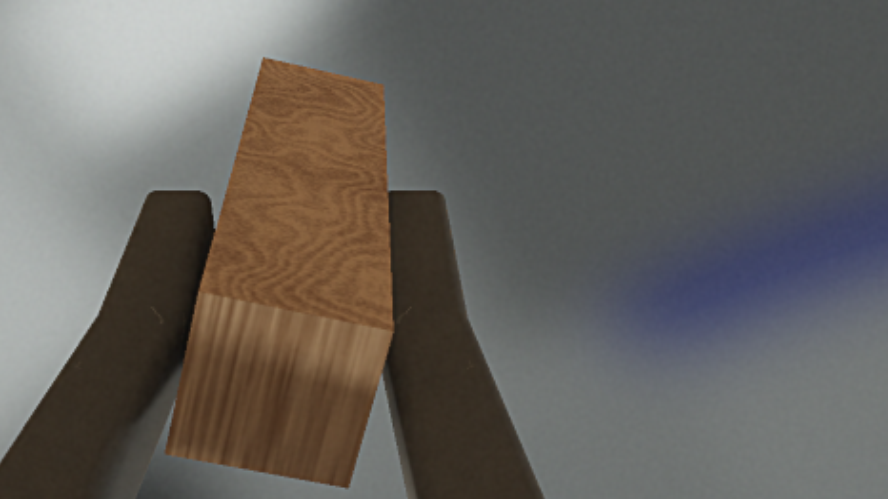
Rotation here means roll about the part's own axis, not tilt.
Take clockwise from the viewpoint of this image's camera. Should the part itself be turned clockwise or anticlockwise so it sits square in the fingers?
Anticlockwise

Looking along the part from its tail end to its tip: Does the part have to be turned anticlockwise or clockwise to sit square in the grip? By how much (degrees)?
Anticlockwise, 14°

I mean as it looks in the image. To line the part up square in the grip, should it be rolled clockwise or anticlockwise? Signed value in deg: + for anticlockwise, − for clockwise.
+14

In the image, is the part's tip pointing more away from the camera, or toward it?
Away
